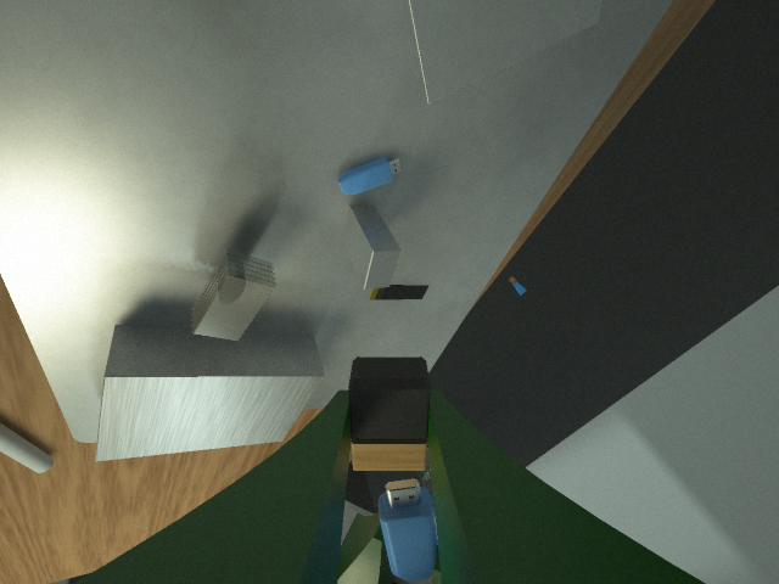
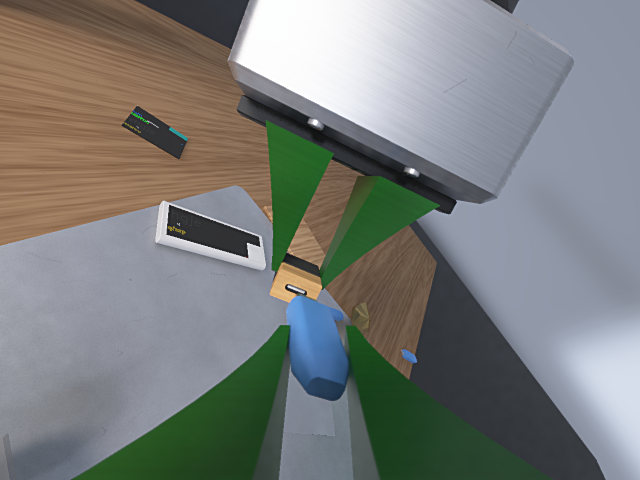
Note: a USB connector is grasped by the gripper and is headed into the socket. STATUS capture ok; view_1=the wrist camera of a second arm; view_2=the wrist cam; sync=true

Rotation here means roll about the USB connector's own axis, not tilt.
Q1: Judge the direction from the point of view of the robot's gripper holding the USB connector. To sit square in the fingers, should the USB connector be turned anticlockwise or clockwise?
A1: anticlockwise
